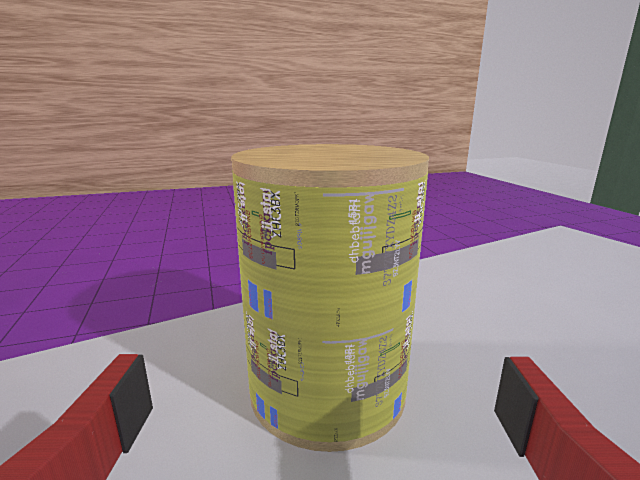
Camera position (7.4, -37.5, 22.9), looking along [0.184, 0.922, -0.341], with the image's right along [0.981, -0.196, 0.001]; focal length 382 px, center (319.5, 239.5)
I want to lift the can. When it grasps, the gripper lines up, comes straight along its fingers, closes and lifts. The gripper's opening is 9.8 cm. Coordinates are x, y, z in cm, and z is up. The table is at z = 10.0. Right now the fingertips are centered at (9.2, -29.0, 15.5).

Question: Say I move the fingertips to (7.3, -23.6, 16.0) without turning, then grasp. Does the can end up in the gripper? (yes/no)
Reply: no

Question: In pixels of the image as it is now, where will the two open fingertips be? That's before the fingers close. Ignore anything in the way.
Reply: (126, 285) and (373, 286)

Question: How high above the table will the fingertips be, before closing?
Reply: 6.0 cm

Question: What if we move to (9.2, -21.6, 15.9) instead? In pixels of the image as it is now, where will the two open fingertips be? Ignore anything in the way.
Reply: (182, 265) and (398, 266)

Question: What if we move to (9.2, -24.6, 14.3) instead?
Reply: (177, 333) and (424, 334)

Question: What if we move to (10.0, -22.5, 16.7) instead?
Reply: (197, 254) and (425, 255)

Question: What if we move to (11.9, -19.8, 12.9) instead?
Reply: (245, 299) and (428, 300)
